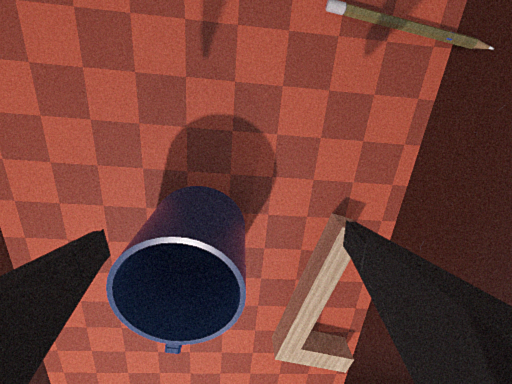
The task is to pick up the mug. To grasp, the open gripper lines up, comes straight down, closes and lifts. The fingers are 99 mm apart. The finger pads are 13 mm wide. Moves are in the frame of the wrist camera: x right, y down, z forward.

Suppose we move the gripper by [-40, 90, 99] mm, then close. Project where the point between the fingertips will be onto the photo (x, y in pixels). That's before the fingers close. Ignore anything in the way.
[193, 325]

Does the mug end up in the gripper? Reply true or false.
true

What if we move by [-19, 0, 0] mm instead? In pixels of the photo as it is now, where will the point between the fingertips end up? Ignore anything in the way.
[183, 237]

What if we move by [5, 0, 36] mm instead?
[243, 226]

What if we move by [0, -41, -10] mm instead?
[225, 135]

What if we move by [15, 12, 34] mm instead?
[262, 247]

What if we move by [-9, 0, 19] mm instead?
[215, 230]

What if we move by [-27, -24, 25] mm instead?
[181, 182]

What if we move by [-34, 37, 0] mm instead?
[146, 325]
